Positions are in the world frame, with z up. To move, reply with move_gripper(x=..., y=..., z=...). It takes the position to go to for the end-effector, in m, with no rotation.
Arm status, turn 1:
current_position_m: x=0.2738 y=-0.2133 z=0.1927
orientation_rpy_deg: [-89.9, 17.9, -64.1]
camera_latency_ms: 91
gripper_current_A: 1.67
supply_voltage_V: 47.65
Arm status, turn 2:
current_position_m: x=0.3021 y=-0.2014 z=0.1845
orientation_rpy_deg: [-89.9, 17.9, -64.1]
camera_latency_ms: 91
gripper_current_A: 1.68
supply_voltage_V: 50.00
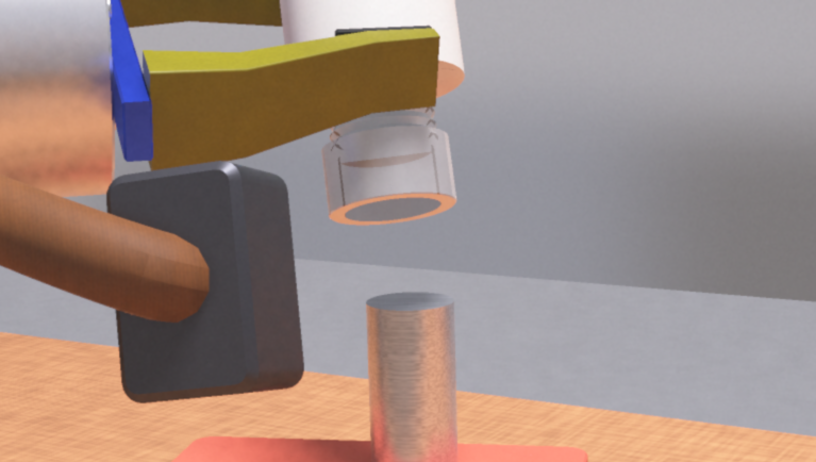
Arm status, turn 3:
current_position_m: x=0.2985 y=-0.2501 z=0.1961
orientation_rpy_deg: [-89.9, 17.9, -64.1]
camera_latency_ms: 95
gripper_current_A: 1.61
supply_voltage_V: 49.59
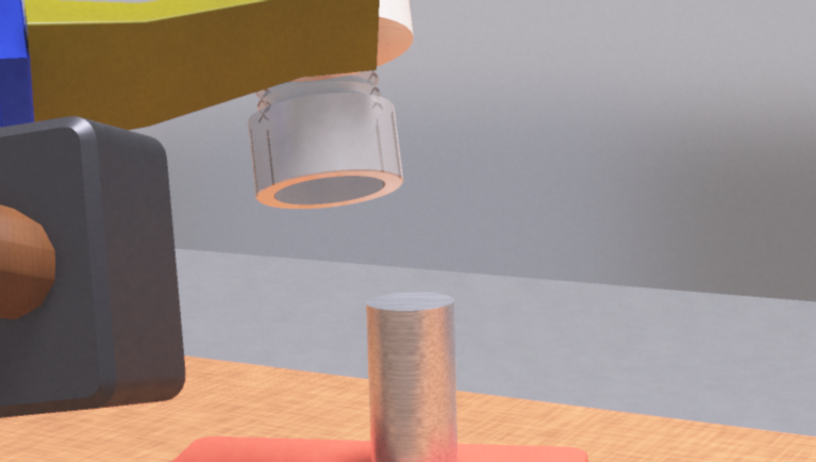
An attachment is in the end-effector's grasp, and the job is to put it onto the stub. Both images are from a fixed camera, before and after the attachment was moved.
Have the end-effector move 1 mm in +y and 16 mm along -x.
move_gripper(x=0.2825, y=-0.2491, z=0.1961)
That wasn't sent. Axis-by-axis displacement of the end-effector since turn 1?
x=0.0247 y=-0.0368 z=0.0034
